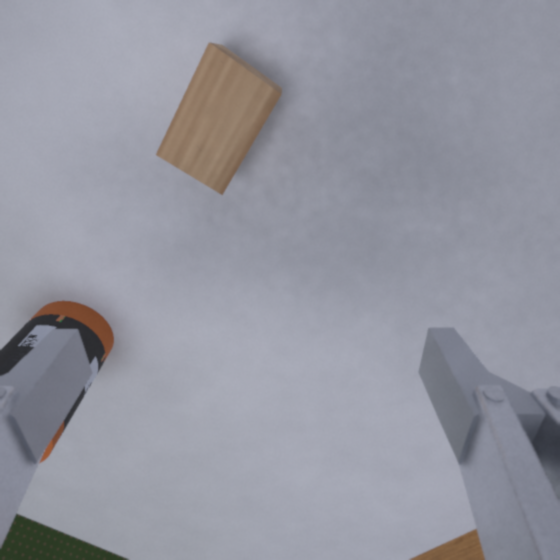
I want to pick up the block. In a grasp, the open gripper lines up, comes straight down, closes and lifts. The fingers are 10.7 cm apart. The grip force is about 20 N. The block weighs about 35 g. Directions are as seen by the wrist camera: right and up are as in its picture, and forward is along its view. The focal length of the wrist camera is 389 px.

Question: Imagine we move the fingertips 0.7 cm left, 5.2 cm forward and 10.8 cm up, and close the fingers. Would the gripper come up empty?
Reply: No
